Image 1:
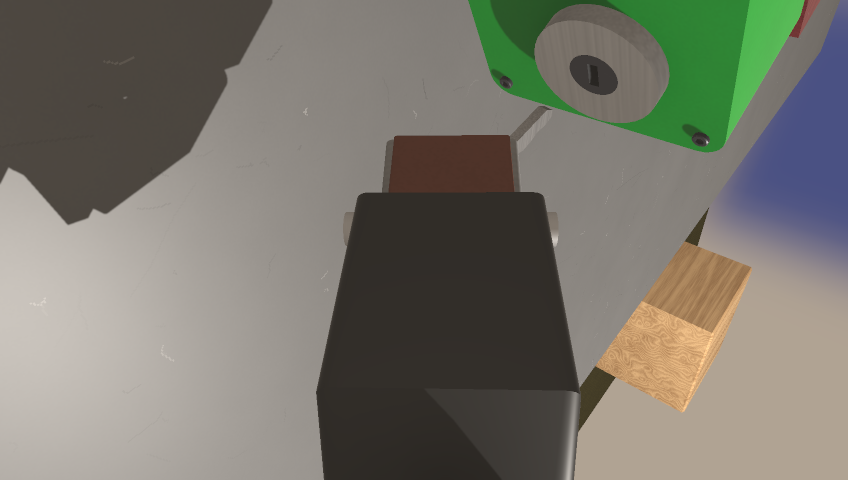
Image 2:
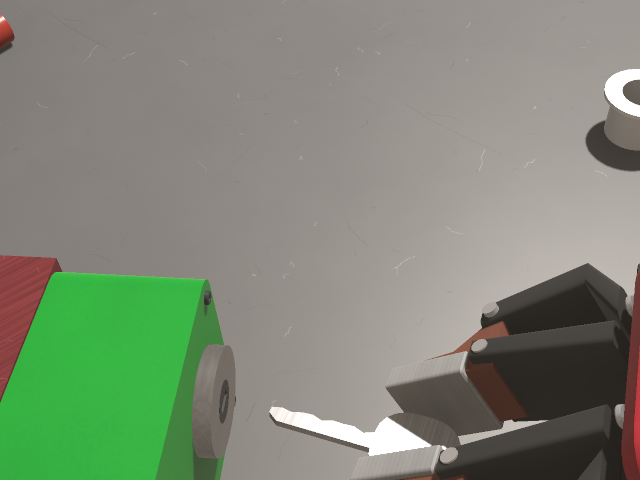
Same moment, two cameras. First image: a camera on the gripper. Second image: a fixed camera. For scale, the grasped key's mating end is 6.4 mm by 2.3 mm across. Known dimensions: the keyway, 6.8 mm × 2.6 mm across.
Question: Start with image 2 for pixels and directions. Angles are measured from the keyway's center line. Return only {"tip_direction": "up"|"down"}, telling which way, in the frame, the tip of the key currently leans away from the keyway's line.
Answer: {"tip_direction": "up"}

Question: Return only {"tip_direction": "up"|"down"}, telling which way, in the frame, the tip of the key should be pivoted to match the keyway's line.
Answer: {"tip_direction": "down"}

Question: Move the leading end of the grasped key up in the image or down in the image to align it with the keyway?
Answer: Up

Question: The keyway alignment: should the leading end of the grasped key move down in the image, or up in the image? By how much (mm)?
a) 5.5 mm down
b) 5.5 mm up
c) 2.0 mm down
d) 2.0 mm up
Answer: d

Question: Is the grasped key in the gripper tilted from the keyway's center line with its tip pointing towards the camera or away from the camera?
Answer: Away

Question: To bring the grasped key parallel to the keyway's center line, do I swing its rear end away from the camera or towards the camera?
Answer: Away

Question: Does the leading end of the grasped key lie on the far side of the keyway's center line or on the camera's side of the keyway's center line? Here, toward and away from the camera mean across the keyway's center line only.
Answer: Far side

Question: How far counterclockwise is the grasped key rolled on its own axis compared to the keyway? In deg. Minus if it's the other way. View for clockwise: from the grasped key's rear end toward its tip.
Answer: -9.6
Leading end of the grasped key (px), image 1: (548, 111)
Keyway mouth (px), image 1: (593, 75)
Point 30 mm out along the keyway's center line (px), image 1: (526, 172)
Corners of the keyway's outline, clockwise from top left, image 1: (587, 63), (597, 66), (599, 86), (589, 84)
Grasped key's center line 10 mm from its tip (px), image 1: (524, 135)
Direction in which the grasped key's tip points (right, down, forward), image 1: [0.62, -0.66, 0.43]
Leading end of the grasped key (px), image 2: (270, 411)
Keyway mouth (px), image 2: (224, 401)
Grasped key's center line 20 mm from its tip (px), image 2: (336, 430)
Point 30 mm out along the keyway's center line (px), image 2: (329, 408)
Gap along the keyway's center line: 12.9 mm
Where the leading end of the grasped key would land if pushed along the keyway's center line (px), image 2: (226, 408)
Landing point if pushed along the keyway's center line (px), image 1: (575, 71)
